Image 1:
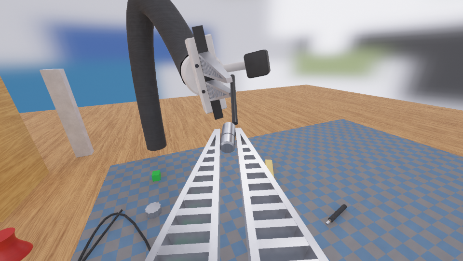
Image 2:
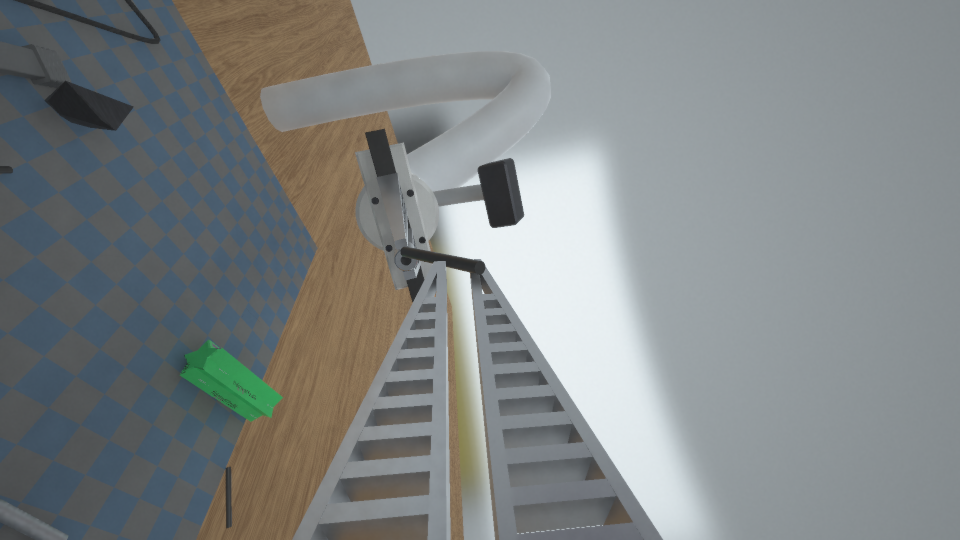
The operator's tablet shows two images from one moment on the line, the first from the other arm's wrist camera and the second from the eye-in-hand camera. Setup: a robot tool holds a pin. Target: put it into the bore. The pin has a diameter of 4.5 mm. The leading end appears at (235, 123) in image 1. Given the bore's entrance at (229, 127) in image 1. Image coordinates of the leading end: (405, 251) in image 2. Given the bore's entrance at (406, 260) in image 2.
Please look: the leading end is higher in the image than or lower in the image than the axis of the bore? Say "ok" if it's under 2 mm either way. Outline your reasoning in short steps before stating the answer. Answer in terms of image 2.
Leading end at (405, 251), bore at (406, 260)
Gap along the axis ≈ 4.2 mm
Pushed straight in, it lands at (404, 250)
Its miss has a component of 10.2 px up in the image
Scale that way ≈ 2.27 px/mm
Offset = 10.2 / 2.27 = 4.5 mm
Answer: Higher
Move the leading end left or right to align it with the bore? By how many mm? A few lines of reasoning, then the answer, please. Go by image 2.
Leading end at (405, 251), bore at (406, 260)
Gap along the axis ≈ 4.2 mm
Pushed straight in, it lands at (404, 250)
Its miss has a component of 0.7 px left
Scale that way ≈ 2.36 px/mm
Offset = 0.7 / 2.36 = 0.3 mm
Answer: Right, 0.3 mm
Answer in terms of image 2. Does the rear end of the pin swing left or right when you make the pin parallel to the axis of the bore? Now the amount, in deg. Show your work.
Leading end at (405, 251)
30 mm back along its center line: (445, 260)
If it were straight, that would be at (406, 267)
The difference has a component of 39.3 px right
At about 2.88 px/mm, that's 39.3 / 2.88 = 13.6 mm
Its rear end leans asin(13.6 / 30) = 27° that way, so its leading end points left
Answer: Left, 27°
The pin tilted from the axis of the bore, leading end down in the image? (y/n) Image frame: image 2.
Yes
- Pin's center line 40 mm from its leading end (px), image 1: (232, 84)
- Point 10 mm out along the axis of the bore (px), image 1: (229, 120)
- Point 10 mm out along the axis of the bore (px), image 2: (406, 265)
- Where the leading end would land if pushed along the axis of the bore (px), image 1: (234, 126)
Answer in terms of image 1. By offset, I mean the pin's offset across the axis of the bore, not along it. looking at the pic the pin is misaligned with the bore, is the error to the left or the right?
to the right
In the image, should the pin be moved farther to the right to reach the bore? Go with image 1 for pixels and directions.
No
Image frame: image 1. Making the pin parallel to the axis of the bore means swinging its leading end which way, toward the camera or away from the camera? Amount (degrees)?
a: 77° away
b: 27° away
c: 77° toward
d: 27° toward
d
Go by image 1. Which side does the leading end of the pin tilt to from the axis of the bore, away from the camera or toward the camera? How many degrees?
Away, 27°
